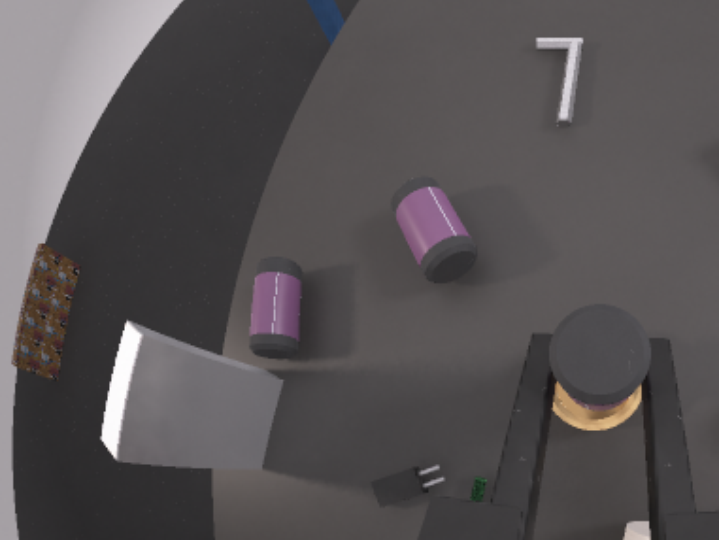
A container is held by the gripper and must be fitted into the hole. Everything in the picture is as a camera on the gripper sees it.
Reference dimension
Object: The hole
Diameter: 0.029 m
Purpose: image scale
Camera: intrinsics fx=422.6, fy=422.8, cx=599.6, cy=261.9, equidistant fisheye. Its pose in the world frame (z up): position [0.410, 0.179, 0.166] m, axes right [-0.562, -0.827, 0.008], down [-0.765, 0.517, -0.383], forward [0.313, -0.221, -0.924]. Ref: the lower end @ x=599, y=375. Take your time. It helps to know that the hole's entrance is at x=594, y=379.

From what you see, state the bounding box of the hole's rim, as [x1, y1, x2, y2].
[553, 340, 634, 419]
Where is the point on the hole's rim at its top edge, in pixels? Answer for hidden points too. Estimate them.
x=594, y=340
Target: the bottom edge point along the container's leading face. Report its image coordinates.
x=599, y=405
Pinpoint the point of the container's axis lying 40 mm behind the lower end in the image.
x=599, y=354
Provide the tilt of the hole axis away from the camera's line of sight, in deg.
7°
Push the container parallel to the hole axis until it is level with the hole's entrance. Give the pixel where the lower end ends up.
x=599, y=378
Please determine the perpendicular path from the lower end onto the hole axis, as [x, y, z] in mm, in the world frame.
[0.6, 1.8, 0.0]
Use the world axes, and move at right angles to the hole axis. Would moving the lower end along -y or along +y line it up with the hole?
+y
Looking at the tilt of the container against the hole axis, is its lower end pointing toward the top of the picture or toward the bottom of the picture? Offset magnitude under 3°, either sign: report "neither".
neither
